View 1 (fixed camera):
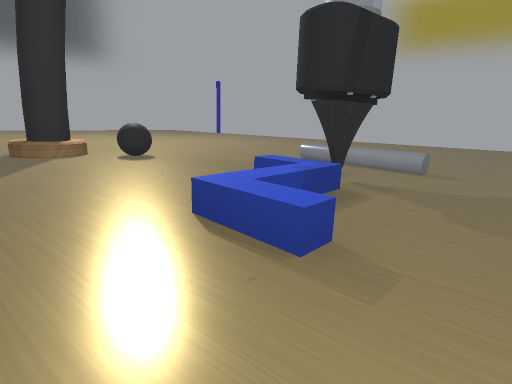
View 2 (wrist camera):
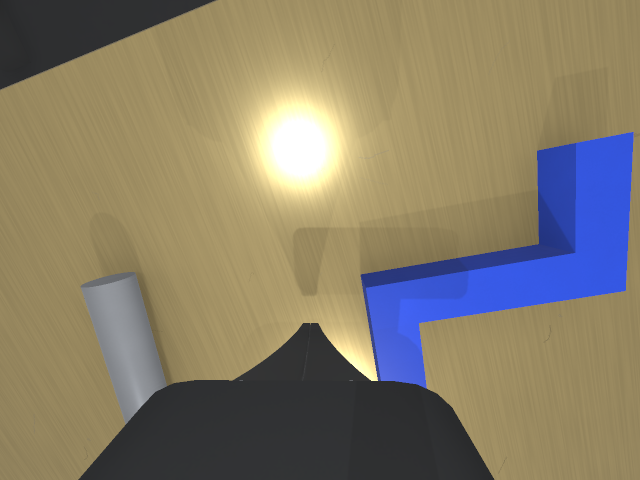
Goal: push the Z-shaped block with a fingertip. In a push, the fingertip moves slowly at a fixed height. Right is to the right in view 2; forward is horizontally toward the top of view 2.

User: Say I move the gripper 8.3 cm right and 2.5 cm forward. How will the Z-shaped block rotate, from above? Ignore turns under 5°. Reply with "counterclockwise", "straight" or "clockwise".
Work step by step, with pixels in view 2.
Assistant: The push goes from [310, 327] to [457, 288].
In view 2, it goes mostly right.
The center of mass is at [481, 282].
The push's line passes through the center of mass.
Pushing right, through the center of mass, slides it with almost no turn.
Answer: straight
